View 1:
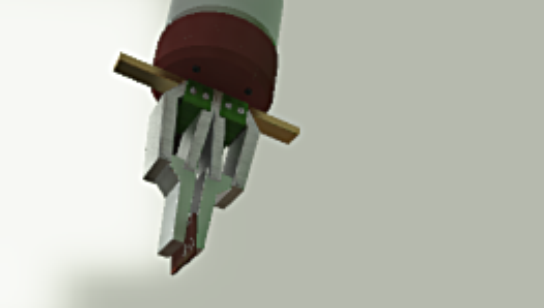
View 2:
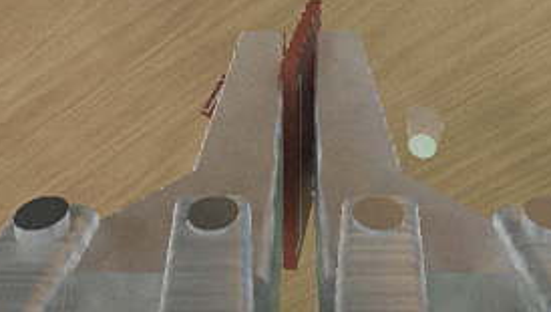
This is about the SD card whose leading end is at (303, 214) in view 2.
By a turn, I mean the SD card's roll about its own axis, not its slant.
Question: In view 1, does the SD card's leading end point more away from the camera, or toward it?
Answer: Toward
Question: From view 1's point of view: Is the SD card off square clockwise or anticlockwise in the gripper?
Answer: Anticlockwise
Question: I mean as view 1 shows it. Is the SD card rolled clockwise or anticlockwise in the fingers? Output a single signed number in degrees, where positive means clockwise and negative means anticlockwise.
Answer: -9
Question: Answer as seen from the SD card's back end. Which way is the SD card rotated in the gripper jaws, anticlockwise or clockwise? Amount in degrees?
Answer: Clockwise, 9 degrees
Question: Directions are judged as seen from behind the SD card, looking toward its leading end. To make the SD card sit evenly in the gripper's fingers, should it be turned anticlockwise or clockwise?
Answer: Anticlockwise
